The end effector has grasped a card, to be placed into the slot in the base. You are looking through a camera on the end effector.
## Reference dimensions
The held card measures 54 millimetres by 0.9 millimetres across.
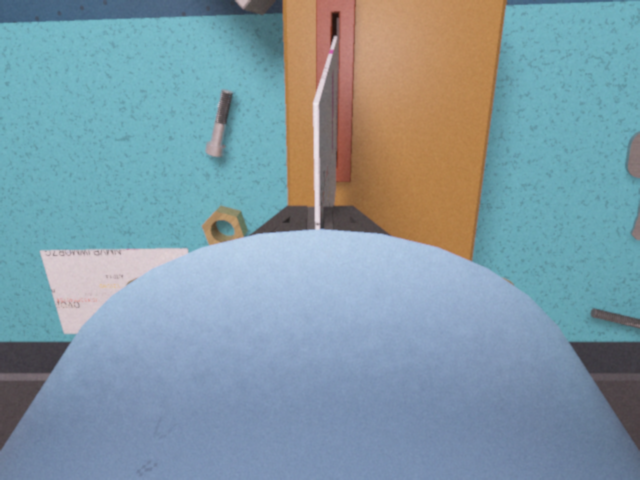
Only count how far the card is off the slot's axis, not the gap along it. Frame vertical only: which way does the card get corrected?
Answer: Toward the top
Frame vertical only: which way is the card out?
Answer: Toward the bottom
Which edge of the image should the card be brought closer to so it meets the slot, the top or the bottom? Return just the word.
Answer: top
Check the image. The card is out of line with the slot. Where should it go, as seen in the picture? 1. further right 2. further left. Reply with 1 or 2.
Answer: 2
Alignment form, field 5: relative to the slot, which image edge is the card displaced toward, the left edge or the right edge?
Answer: Right edge
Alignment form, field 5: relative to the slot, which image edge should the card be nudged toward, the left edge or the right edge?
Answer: Left edge
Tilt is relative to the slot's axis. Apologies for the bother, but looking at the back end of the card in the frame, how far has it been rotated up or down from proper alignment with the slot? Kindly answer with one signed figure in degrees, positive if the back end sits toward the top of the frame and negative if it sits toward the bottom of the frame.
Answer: -8.1°
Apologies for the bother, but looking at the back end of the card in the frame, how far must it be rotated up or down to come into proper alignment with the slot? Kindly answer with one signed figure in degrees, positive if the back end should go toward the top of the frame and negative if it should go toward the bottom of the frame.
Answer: +8.1°
